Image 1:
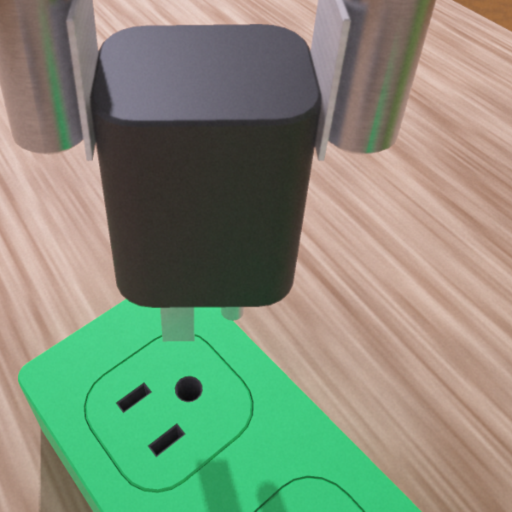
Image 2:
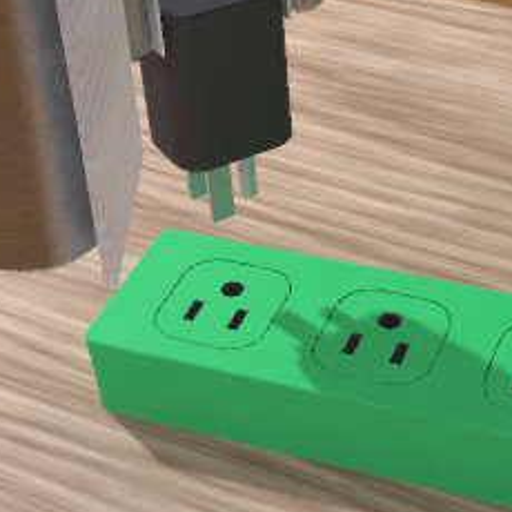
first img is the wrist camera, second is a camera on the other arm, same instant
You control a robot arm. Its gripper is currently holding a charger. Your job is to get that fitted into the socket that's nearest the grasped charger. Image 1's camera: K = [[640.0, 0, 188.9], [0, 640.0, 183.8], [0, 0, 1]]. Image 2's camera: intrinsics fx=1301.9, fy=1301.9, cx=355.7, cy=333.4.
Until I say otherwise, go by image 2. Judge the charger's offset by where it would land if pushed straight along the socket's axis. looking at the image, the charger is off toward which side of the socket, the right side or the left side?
the right side
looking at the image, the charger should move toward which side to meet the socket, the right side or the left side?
the left side
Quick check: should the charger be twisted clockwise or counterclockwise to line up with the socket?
counterclockwise
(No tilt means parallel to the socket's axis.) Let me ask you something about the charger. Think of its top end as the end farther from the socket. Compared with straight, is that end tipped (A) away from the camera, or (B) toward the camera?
A
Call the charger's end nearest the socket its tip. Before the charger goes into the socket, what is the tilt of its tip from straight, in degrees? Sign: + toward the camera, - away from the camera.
+3°
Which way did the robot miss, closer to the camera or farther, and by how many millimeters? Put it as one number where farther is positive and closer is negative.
+10 mm
